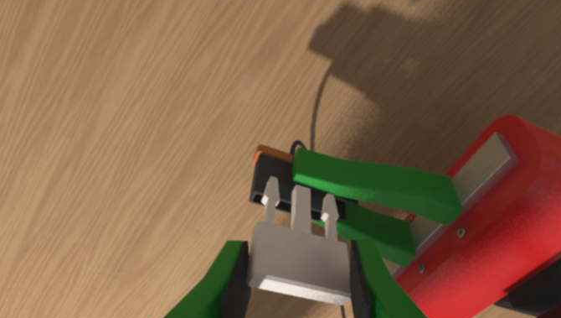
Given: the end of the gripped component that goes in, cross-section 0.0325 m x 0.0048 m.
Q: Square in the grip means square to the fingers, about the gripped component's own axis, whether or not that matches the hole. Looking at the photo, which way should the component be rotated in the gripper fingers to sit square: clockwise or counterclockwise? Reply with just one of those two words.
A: counterclockwise

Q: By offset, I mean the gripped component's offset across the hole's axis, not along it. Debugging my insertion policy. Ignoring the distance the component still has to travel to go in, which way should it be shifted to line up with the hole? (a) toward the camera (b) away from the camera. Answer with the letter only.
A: b

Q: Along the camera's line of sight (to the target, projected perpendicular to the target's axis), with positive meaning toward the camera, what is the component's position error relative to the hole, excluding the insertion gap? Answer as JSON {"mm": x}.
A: {"mm": 14.7}

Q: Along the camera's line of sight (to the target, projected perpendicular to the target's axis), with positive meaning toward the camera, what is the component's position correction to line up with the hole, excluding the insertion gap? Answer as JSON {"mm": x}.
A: {"mm": -14.7}

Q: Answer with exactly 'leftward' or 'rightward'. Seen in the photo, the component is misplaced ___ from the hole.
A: rightward

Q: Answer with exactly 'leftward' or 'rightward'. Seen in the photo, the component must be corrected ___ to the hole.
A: leftward
